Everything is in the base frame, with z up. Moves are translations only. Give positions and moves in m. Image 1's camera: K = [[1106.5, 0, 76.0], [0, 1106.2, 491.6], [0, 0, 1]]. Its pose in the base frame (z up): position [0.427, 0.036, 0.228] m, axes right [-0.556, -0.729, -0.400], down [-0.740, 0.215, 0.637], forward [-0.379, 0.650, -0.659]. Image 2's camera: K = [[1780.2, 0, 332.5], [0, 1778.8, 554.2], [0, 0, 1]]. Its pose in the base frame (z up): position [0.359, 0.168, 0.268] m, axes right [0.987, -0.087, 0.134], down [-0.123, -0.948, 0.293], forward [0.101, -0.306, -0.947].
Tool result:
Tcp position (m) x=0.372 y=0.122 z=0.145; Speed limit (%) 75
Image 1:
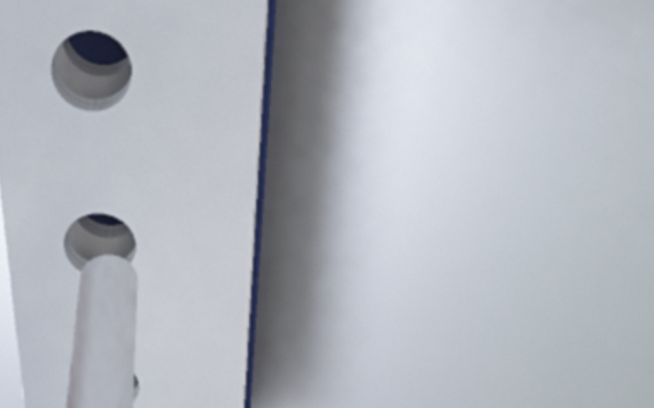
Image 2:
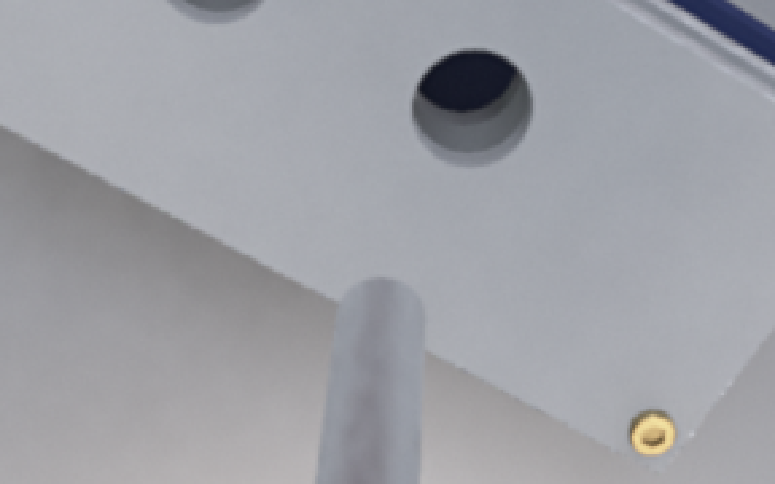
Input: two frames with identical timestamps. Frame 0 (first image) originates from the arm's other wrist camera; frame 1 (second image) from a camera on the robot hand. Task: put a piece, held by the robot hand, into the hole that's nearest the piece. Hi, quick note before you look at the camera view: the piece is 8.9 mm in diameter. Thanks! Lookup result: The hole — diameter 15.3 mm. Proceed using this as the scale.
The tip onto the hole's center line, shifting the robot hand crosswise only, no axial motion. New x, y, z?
x=0.384 y=0.124 z=0.147

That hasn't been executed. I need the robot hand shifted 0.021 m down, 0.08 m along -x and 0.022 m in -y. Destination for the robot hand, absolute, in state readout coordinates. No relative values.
x=0.292 y=0.100 z=0.124
